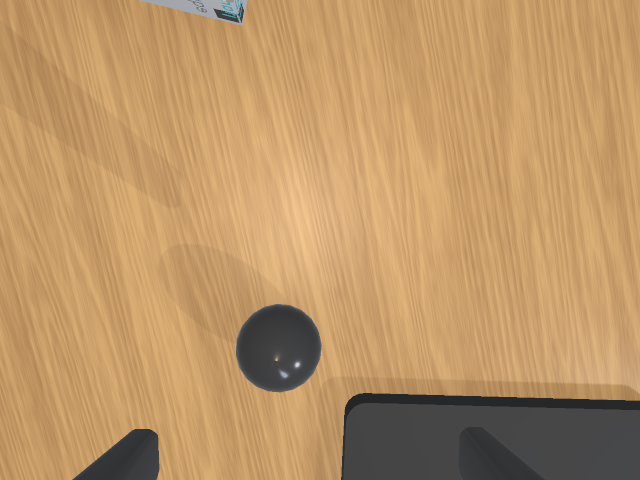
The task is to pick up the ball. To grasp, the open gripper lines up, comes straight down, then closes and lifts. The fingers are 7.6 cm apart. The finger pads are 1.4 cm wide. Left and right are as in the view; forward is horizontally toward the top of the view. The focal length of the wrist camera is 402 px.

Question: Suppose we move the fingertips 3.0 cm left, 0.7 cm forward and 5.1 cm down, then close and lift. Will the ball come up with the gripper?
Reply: Yes

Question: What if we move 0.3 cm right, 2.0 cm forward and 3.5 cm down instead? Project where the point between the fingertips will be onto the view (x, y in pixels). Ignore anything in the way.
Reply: (320, 329)

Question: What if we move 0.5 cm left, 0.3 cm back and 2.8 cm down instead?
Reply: (293, 405)

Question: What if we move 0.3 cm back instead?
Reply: (310, 464)

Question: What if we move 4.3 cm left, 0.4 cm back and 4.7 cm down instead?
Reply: (194, 383)

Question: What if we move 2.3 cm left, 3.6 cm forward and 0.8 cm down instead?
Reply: (223, 303)
